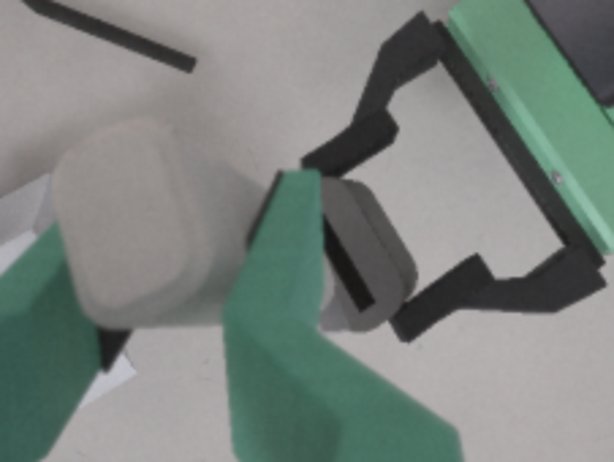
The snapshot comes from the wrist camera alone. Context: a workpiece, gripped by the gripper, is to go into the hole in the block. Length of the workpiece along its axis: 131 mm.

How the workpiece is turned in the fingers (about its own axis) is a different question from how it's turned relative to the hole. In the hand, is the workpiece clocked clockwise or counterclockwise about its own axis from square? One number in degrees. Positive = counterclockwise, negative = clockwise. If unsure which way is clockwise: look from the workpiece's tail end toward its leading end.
26
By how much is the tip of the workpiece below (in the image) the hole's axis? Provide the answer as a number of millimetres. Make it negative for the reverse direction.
4.3
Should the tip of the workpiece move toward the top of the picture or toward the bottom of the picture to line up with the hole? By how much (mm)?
Up, 4.3 mm
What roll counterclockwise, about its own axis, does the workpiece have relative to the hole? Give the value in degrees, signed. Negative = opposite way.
-8
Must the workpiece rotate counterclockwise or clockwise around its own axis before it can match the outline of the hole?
Counterclockwise
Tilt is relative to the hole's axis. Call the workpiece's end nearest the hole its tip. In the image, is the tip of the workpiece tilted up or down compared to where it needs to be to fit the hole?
down
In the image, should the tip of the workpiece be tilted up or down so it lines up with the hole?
up
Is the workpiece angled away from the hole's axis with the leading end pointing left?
Yes
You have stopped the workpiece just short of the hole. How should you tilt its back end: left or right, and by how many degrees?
Left, 2°
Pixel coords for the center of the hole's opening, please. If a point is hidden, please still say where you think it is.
[338, 256]
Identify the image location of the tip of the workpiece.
[328, 277]
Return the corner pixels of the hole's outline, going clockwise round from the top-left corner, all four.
[301, 211], [316, 201], [376, 302], [360, 313]
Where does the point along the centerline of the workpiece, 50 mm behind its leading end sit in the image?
[287, 264]
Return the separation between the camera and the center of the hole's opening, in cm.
23.2 cm
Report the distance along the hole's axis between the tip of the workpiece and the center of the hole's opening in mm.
Can't tell exactly from nearly end-on: probably 6 to 30 mm. A side view would settle it.
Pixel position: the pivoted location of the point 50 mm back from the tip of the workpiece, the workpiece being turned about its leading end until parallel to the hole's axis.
[277, 300]
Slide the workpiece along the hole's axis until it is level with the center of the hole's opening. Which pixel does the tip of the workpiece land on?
[337, 273]
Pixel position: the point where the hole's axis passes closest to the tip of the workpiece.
[329, 259]
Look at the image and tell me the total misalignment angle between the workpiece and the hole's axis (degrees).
8°
